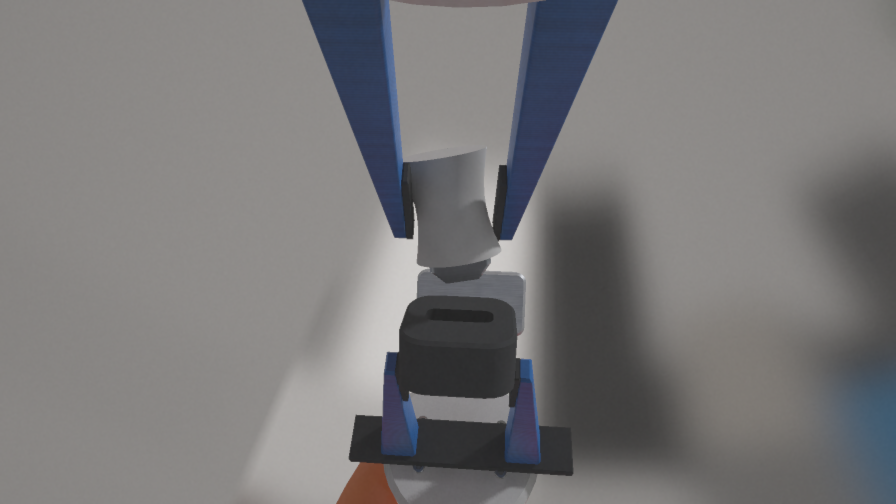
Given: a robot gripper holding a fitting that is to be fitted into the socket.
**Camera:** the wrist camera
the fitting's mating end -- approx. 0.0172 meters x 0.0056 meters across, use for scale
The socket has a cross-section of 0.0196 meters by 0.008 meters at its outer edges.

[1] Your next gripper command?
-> Swing the fitting's tail end 10° to the right, pivoting on its leading end. Turn it 3° clockwise, as seen from its tail end. Then slide it straight in.
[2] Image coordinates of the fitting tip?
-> (462, 279)
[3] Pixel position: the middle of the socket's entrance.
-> (459, 315)
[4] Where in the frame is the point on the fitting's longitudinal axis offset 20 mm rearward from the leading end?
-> (451, 211)
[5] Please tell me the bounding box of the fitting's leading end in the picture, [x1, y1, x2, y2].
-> [445, 275, 480, 283]
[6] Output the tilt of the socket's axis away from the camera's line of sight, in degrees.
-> 65
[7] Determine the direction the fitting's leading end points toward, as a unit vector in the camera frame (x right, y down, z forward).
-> [0.16, 0.94, 0.31]
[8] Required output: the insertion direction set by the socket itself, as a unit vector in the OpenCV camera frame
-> [-0.02, 0.95, 0.32]
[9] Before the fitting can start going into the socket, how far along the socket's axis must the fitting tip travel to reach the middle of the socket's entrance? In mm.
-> 11.6 mm
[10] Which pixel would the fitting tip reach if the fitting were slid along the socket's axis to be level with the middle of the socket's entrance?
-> (461, 316)
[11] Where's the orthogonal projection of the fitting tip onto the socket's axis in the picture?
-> (460, 278)
